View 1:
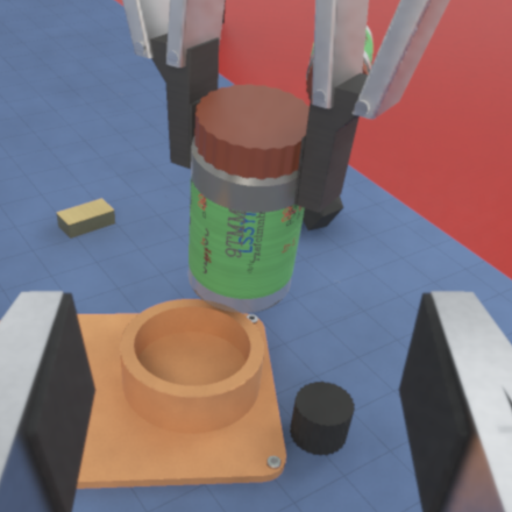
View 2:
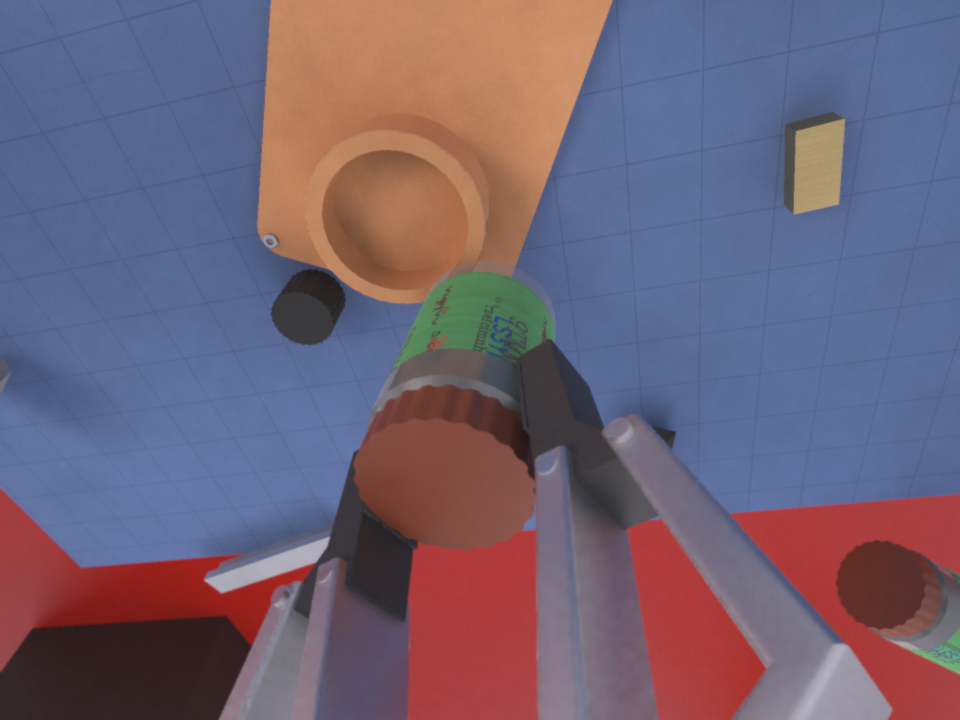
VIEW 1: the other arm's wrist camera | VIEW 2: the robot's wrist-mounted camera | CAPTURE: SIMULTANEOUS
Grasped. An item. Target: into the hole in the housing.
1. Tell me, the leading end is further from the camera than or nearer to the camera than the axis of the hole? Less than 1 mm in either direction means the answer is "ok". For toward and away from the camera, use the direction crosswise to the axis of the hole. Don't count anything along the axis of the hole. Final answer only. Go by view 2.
Further

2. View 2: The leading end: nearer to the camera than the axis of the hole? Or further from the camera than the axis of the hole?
Further

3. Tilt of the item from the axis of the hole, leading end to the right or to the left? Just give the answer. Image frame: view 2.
Right

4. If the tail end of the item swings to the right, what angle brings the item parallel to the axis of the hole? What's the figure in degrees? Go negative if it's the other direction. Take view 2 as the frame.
5.3

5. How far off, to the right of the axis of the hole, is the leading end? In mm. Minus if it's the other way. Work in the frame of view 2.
37.6
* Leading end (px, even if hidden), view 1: (239, 279)
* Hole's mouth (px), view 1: (192, 343)
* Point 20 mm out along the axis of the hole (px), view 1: (193, 305)
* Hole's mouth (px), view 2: (395, 225)
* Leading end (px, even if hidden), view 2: (489, 319)
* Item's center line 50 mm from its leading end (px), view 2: (464, 410)
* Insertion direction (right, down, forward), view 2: [0.06, -0.58, 0.81]
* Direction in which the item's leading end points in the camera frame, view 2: [0.15, -0.56, 0.82]
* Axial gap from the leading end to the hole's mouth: 3.1 mm
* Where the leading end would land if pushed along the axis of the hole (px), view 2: (489, 314)
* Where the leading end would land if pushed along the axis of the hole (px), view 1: (238, 284)
